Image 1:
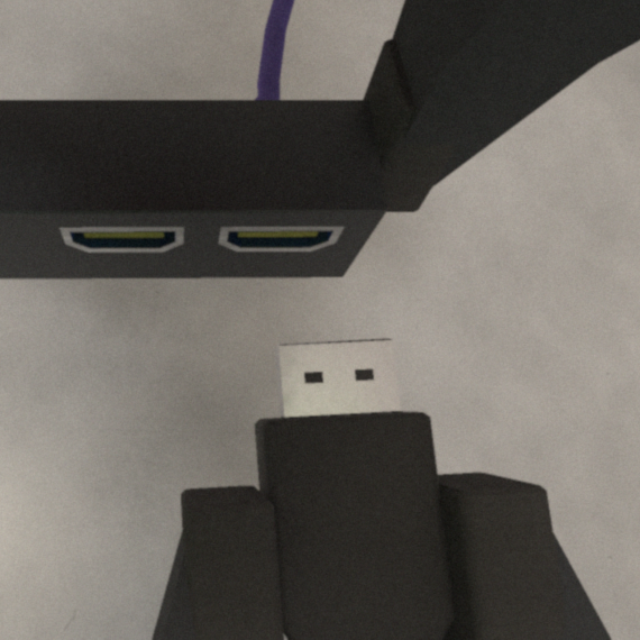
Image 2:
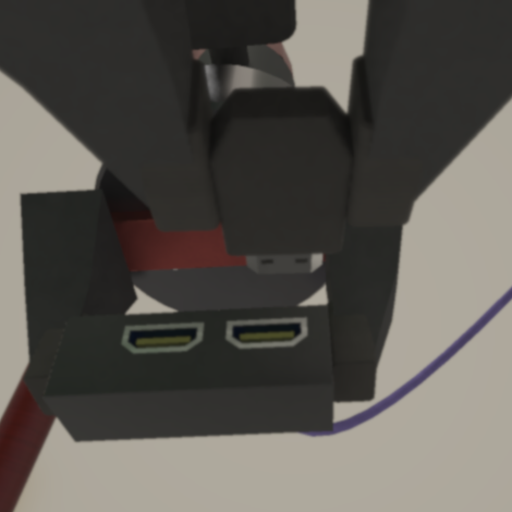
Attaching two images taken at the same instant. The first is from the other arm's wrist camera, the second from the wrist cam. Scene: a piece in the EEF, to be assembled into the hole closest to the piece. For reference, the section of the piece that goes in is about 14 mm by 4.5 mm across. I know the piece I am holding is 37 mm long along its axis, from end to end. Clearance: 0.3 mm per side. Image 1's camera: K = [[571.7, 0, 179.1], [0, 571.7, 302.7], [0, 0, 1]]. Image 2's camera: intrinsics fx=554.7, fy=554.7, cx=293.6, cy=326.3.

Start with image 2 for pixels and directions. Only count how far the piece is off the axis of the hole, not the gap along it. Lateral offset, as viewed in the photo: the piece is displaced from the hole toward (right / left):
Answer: Right

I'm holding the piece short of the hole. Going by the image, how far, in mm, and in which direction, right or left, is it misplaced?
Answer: 5.1 mm, right

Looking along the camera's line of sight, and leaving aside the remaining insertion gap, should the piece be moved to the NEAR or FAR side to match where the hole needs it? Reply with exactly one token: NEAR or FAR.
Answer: NEAR

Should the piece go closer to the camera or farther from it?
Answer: Closer

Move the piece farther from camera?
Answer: No

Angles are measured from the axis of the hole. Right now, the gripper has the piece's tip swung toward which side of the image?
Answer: Left

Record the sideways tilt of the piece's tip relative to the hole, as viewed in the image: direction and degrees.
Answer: Left, 2°

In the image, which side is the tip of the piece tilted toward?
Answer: Left

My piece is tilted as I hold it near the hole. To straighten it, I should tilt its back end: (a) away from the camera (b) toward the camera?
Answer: a
